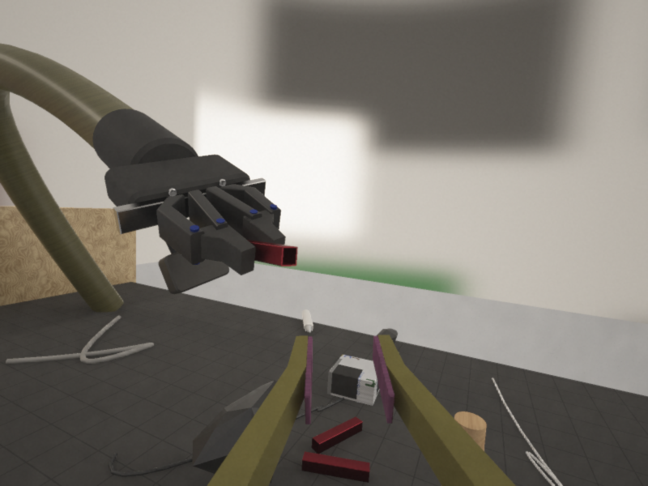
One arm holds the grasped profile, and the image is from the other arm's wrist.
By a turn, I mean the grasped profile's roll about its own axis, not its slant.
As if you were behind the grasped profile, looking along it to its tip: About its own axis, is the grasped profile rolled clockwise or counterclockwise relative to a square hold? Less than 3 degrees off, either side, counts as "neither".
Counterclockwise
